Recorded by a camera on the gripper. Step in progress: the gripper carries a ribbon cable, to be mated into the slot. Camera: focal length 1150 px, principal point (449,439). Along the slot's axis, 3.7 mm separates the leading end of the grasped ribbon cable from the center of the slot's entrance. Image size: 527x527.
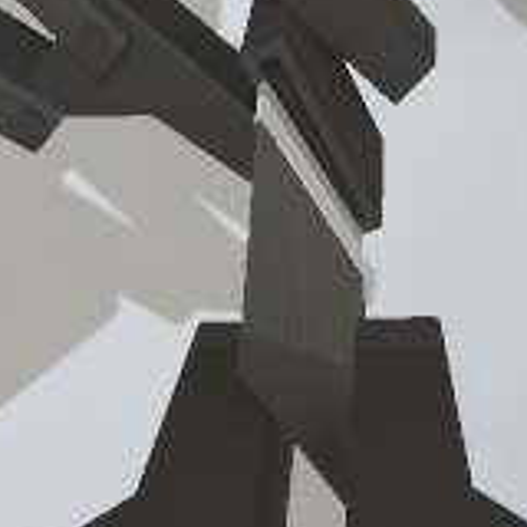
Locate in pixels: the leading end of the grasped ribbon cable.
(312,161)
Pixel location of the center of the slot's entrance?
(314,146)
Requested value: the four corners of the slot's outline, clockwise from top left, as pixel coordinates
(258,64), (276,56), (364,220), (348,227)
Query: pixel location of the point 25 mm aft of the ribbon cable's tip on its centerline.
(313,272)
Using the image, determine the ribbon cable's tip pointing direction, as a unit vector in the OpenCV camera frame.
[-0.09, -0.65, 0.76]
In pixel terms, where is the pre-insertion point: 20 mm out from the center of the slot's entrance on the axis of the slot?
(304,232)
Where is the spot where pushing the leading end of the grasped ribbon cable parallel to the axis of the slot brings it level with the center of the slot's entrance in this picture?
(314,146)
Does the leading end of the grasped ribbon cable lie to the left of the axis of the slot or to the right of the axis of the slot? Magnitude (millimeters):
0.0 mm
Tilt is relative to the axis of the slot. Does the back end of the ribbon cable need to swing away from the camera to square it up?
Yes
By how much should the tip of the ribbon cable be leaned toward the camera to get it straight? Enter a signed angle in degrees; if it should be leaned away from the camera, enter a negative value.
2°
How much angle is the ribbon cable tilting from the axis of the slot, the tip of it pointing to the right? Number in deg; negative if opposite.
-3
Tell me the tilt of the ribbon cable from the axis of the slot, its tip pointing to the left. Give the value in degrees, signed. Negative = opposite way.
3
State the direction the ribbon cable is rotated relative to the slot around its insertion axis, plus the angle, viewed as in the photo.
counterclockwise, 3°
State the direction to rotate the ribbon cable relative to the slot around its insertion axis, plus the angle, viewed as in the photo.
clockwise, 3°
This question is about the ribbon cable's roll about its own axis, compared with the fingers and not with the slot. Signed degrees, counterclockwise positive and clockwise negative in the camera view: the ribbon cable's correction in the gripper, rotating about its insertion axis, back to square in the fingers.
-26°
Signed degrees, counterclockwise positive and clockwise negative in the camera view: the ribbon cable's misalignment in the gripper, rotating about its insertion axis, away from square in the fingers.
26°
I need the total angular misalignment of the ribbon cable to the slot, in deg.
4
